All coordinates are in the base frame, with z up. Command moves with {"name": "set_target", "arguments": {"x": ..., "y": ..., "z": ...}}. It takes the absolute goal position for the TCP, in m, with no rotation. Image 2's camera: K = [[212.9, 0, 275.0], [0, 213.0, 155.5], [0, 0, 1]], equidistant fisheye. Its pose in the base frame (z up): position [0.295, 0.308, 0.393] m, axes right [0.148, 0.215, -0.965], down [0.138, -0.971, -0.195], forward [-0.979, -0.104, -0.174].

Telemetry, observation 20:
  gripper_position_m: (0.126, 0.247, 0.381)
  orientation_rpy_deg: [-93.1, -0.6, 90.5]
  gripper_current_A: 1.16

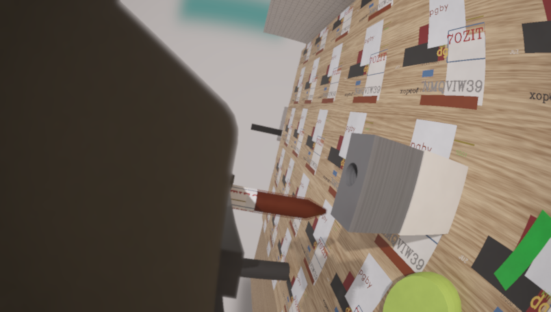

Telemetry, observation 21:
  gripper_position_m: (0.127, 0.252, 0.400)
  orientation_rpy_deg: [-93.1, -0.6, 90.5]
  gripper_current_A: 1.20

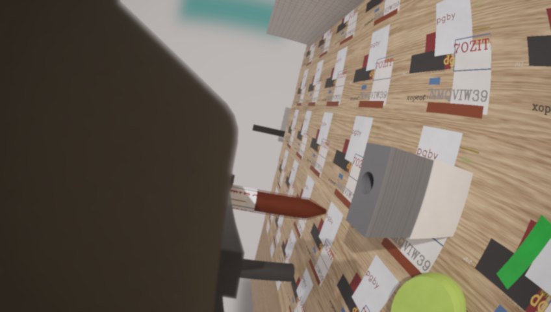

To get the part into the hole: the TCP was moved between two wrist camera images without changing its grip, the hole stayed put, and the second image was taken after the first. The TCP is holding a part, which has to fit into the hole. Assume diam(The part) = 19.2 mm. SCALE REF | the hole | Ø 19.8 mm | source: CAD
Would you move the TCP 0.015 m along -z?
{"name": "set_target", "arguments": {"x": 0.127, "y": 0.252, "z": 0.385}}
